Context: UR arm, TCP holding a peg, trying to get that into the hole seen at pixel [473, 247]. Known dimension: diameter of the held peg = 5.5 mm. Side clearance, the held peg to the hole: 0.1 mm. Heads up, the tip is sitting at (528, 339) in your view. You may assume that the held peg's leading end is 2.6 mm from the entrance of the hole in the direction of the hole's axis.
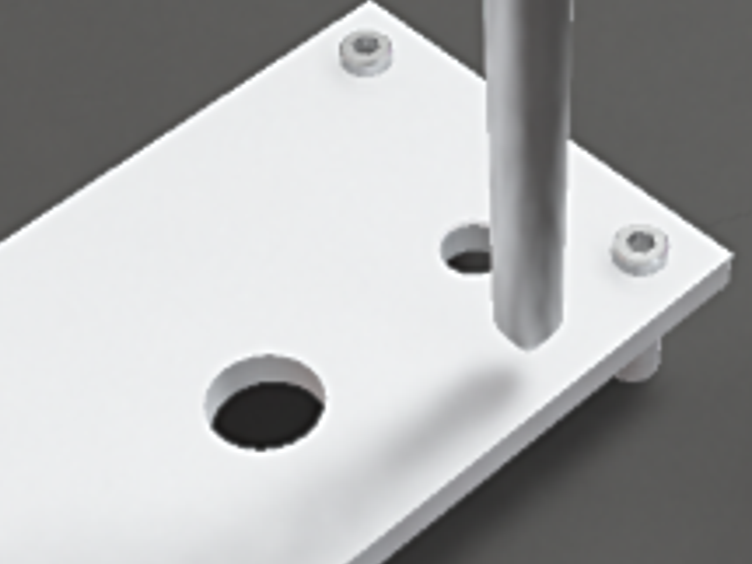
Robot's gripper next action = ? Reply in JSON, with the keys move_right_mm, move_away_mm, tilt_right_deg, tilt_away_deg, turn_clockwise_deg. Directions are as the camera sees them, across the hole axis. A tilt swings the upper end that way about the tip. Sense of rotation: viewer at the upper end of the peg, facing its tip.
{"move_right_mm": -4.3, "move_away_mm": 12.5, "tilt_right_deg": 0, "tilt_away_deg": 6, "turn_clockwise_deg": 0}

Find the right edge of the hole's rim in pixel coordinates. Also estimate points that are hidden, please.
(507, 246)

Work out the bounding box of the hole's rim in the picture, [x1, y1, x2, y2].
[439, 222, 507, 272]

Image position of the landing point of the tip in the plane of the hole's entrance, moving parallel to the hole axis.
(528, 362)

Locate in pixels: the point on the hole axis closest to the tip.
(472, 224)
